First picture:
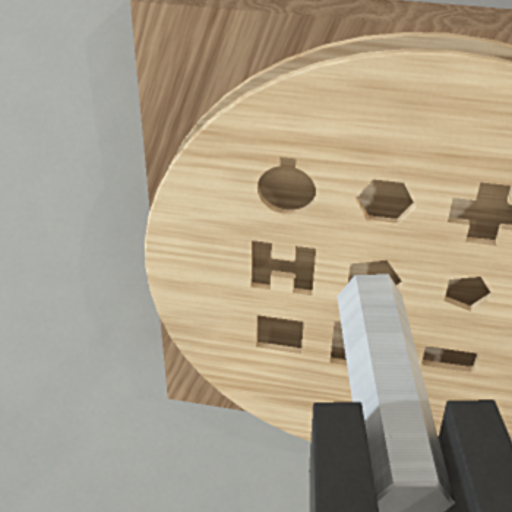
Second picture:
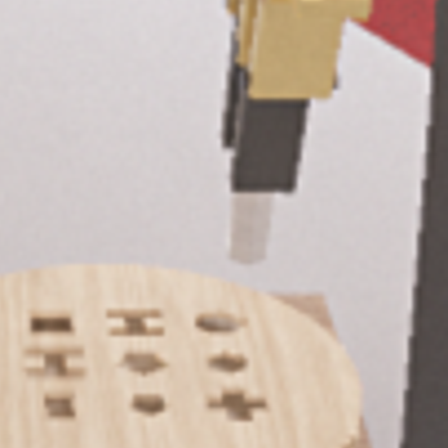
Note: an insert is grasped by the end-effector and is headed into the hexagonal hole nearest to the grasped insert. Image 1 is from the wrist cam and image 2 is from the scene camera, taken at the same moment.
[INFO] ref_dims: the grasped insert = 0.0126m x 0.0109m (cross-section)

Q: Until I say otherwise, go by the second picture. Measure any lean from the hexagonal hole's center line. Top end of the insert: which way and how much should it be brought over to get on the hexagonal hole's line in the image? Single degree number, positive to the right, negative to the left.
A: -2°
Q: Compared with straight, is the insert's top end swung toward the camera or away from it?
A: The top end is swung toward the camera.
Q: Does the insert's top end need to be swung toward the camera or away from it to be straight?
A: The top end needs to be swung away from the camera.
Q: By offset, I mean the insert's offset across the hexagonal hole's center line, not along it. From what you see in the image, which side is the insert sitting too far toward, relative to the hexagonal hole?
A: The right
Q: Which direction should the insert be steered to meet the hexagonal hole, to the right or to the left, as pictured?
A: It should be steered to the left.
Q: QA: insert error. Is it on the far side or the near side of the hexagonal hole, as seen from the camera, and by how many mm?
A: Far side, 3 mm
